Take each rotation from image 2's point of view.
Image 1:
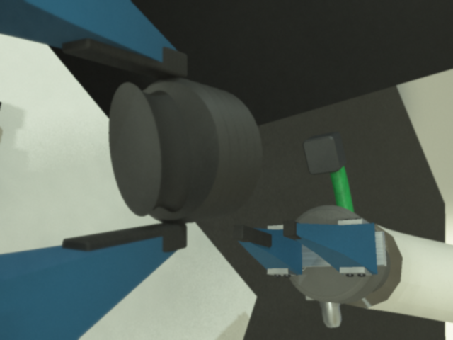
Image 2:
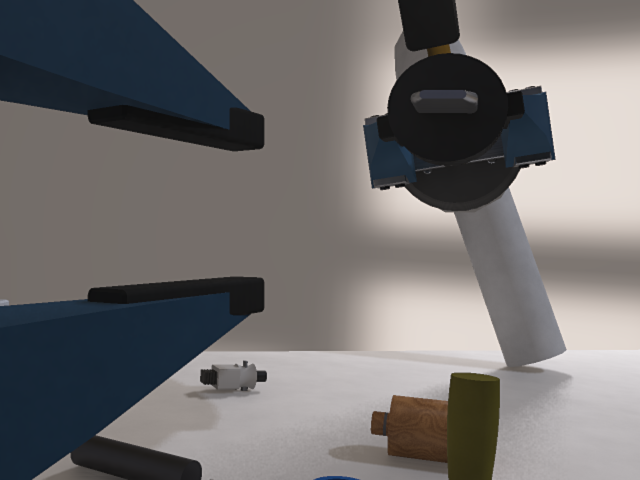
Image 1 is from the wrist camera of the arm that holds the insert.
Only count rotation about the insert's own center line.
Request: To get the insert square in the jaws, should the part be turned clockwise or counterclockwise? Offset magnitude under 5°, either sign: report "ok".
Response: Counterclockwise
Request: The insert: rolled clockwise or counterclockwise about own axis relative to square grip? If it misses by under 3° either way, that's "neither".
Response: Clockwise
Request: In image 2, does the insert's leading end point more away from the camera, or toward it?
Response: Toward
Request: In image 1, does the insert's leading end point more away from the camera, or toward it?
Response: Away
